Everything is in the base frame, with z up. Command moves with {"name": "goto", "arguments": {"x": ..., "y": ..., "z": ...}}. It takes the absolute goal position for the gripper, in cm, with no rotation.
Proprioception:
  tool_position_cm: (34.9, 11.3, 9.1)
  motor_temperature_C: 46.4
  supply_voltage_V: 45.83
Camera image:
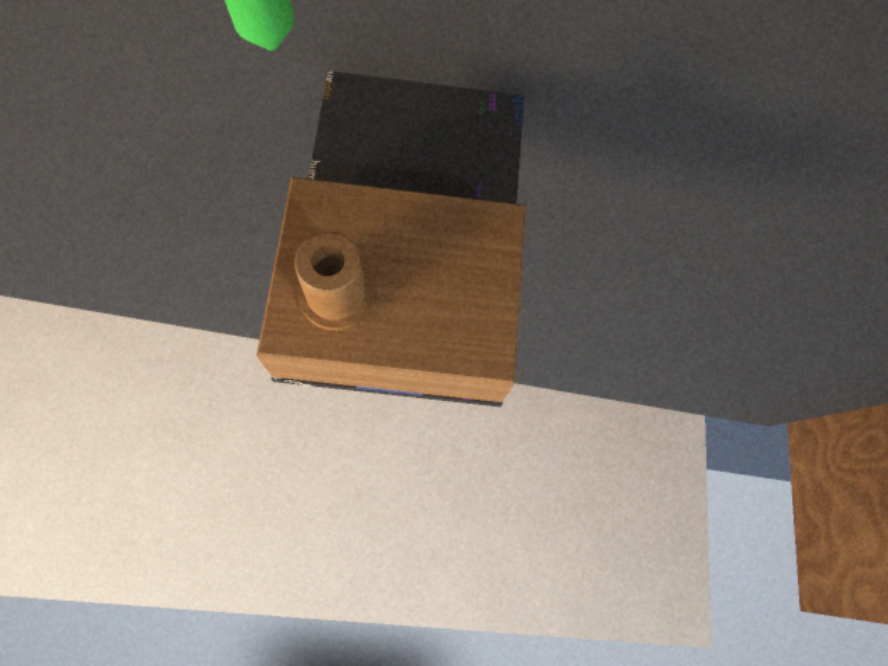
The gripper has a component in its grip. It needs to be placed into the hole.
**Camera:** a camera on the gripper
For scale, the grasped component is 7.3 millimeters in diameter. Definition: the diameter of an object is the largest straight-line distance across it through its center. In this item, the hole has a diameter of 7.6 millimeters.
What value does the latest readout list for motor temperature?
46.4 C

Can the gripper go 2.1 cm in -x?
{"name": "goto", "arguments": {"x": 32.8, "y": 11.3, "z": 9.1}}
